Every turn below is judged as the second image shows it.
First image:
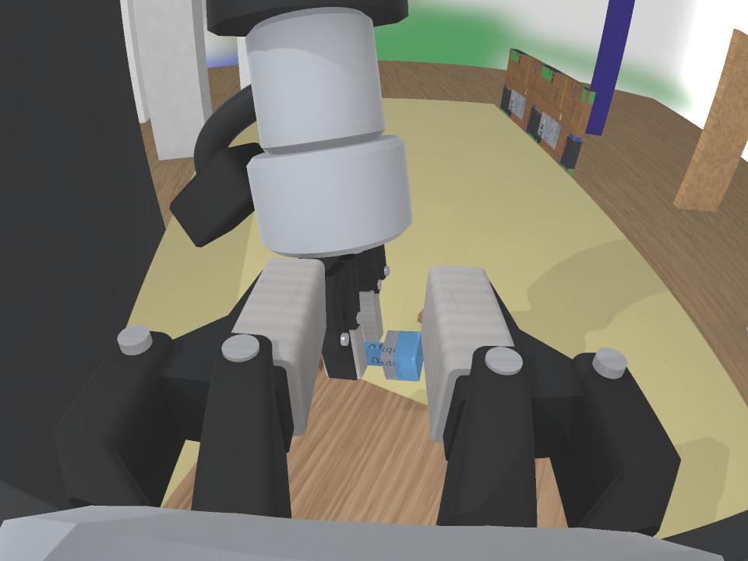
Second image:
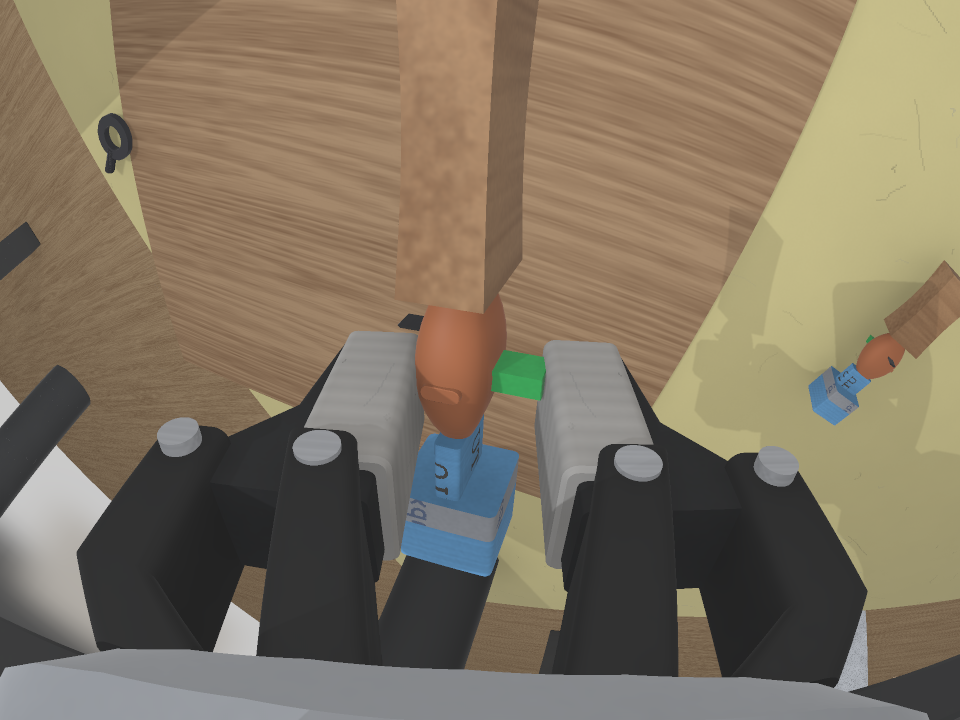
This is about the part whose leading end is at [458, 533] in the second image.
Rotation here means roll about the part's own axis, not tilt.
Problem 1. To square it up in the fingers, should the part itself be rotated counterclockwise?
yes

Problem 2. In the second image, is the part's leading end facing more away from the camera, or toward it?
away

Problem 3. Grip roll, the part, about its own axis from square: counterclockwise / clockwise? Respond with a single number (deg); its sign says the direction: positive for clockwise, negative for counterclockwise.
15
